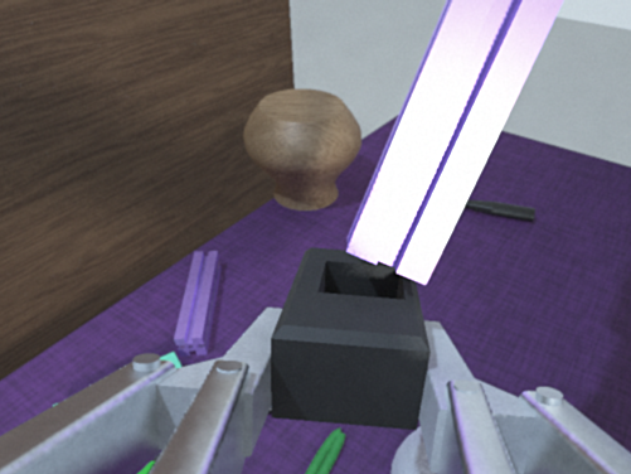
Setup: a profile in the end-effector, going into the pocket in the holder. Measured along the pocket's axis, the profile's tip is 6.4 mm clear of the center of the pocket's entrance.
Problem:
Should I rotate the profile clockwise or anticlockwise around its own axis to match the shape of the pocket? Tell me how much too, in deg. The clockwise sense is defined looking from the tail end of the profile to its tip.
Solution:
0°

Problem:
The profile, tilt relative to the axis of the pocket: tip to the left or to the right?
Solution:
Left

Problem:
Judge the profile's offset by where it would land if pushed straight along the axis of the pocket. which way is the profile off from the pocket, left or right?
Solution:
right

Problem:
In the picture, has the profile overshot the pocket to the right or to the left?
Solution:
It has overshot to the right.

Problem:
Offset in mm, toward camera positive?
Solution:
1 mm

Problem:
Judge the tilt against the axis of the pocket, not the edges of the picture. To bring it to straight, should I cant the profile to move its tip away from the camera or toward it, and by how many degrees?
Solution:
Tip away from the camera, 10°

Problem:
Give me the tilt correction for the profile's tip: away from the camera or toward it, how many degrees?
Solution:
Away from the camera, 10°

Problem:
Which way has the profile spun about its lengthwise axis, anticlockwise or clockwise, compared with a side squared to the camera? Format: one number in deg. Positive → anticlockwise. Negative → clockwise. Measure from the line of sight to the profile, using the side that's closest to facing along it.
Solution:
9
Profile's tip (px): [383, 259]
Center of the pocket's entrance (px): [362, 278]
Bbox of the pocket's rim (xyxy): [317, 260, 405, 299]
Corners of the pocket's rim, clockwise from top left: [325, 260], [400, 267], [405, 299], [317, 292]
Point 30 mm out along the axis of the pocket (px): [373, 160]
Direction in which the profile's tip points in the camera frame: [-0.39, 0.88, 0.27]
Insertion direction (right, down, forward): [-0.08, 0.89, 0.44]
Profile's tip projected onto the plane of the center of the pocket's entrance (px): [380, 282]
